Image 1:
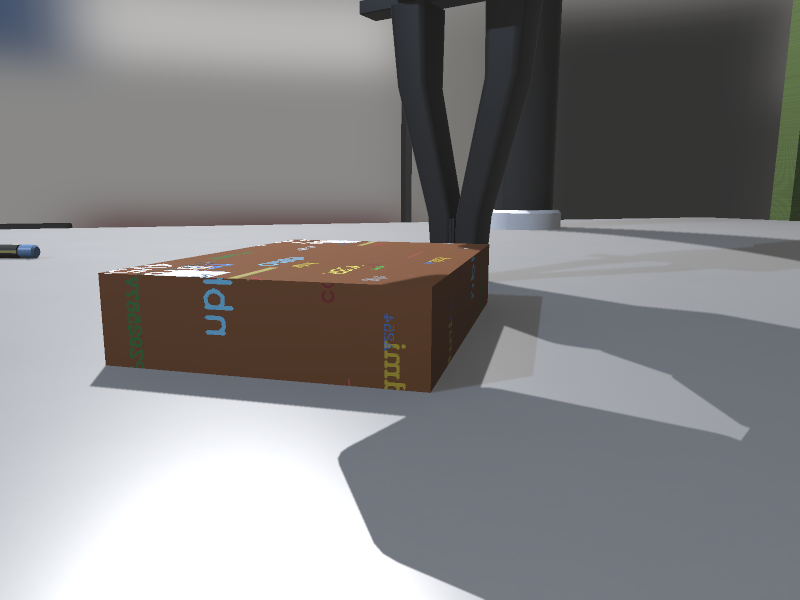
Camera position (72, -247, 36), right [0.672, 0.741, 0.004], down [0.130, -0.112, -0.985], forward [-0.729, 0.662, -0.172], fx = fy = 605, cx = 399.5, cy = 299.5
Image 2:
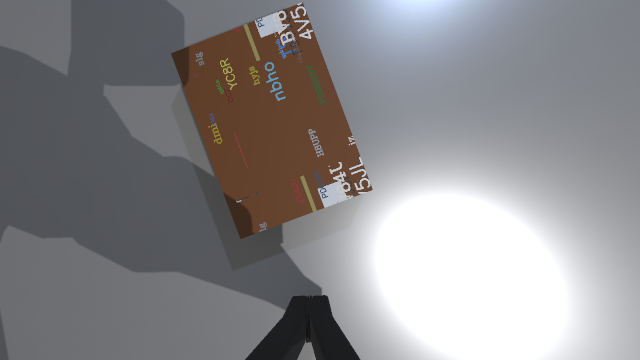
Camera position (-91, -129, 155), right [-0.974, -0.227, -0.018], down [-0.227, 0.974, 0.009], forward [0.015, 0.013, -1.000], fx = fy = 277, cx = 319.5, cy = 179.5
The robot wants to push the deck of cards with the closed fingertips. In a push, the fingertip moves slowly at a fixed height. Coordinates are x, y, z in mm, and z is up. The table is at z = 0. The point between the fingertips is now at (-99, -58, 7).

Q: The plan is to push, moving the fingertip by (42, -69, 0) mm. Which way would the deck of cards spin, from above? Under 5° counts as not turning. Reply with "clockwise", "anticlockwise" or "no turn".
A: clockwise

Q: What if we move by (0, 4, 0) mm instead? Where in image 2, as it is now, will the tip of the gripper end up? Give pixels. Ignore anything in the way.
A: (308, 315)
